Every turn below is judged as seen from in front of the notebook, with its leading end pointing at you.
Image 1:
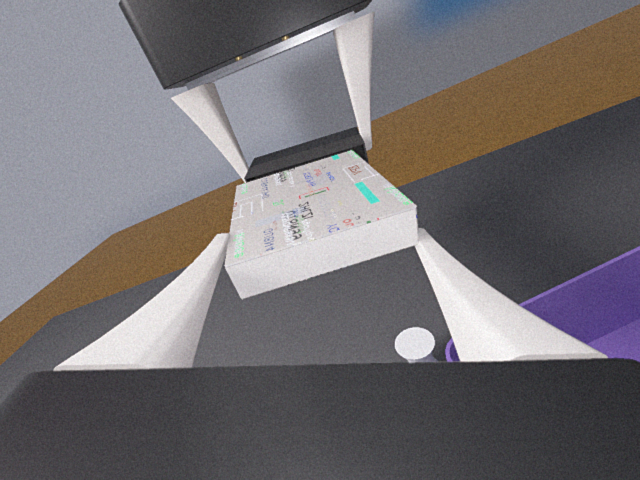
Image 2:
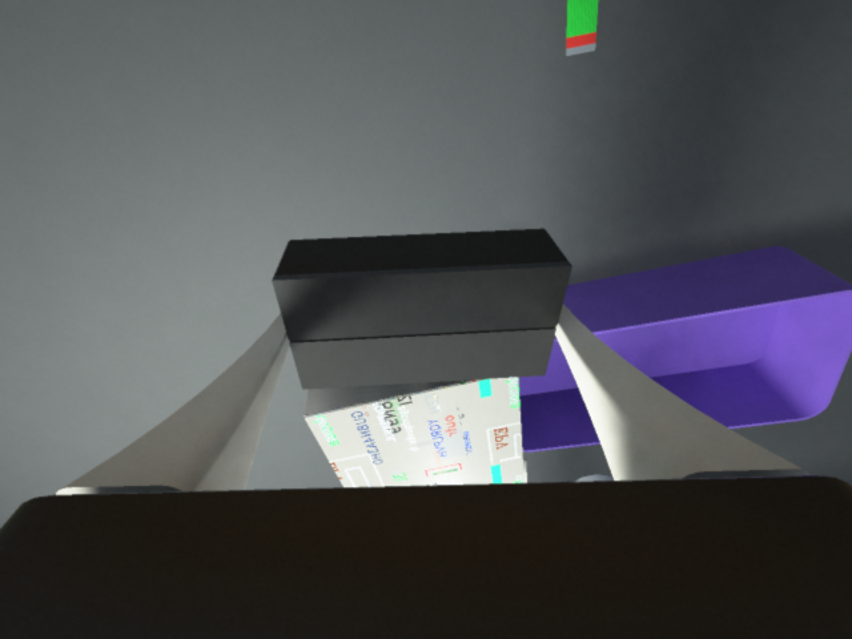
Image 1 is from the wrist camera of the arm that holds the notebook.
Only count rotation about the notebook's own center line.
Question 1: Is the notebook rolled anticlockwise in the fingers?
No
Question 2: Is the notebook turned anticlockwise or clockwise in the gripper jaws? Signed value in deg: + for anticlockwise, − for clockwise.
-13
